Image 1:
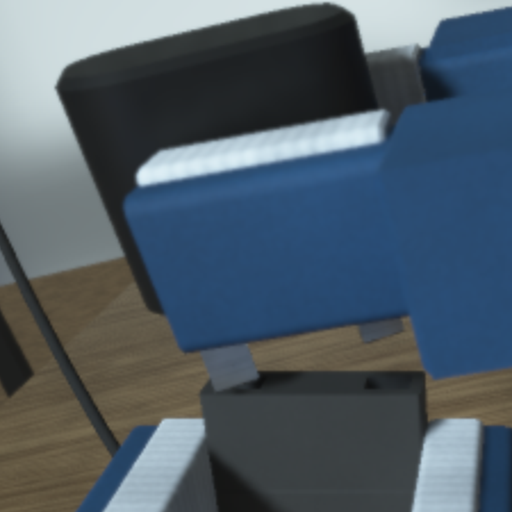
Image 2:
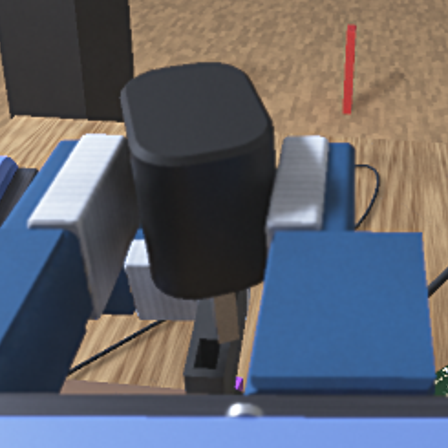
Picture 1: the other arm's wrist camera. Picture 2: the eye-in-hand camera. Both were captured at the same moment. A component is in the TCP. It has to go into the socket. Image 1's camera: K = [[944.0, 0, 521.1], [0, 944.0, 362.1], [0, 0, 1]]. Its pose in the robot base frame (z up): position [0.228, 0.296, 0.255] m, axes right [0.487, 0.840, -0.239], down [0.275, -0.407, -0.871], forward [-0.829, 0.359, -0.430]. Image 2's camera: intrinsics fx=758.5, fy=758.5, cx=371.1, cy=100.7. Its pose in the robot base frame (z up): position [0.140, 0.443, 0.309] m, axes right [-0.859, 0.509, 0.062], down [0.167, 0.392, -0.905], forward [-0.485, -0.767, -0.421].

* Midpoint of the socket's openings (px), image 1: (314,382)
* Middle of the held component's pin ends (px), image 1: (311,357)
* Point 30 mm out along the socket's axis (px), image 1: (294,184)
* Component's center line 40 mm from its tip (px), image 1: (221,86)
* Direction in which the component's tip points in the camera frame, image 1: [0.18, 0.86, 0.48]
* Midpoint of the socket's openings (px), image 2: (216,308)
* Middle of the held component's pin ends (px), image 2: (215,295)
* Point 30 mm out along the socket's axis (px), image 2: (210,212)
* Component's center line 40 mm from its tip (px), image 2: (197,132)
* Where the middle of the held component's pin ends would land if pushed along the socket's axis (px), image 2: (216,307)
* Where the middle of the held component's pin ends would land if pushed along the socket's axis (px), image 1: (313,382)

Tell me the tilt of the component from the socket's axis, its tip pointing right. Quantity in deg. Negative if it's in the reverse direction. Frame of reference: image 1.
+11.0

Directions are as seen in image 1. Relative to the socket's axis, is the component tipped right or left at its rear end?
Left

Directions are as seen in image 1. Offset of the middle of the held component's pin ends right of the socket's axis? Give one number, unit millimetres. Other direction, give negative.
-0.2

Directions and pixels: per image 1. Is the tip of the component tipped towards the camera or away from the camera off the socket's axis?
Away

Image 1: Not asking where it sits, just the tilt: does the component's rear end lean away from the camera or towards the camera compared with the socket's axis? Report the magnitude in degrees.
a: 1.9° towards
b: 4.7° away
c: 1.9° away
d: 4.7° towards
a

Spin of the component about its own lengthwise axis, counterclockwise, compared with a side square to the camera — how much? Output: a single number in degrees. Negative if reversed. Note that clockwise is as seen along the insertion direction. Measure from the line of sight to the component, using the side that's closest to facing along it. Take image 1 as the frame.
+1.9

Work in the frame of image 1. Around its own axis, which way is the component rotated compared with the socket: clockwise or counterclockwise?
Counterclockwise

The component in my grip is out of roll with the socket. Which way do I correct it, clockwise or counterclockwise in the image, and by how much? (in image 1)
Clockwise, by 20.8°.

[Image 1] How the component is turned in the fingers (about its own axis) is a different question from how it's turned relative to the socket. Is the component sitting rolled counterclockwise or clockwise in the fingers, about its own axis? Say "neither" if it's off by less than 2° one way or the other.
Counterclockwise
